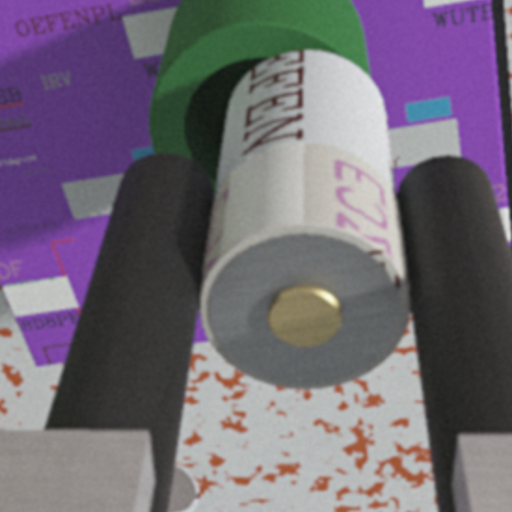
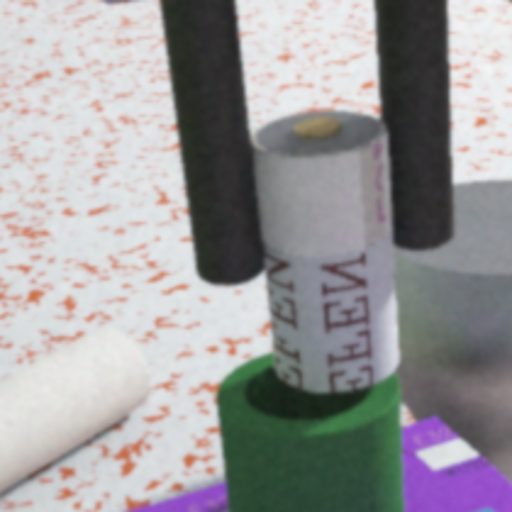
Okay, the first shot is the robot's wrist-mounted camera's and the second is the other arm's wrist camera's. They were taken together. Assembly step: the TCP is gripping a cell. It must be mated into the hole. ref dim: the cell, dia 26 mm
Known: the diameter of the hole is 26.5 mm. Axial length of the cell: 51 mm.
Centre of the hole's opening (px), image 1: [262, 130]
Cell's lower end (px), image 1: [306, 122]
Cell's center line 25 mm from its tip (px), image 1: [305, 204]
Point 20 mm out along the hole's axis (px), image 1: [259, 192]
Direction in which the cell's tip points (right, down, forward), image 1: [0.01, -0.55, 0.84]
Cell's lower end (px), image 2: [336, 363]
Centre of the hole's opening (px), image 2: [307, 388]
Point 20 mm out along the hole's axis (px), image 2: [301, 300]
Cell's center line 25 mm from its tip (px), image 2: [328, 252]
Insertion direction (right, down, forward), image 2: [0.06, 0.83, 0.55]
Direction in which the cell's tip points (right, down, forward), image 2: [0.07, 0.83, 0.55]
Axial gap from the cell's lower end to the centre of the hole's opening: 2.9 mm
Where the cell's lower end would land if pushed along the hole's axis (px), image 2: [337, 375]
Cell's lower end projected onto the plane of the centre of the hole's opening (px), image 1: [306, 114]
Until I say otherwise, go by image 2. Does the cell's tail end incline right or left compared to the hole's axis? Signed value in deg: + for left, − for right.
1
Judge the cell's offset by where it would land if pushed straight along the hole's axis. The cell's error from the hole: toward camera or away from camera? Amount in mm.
Away from camera, 4.6 mm.
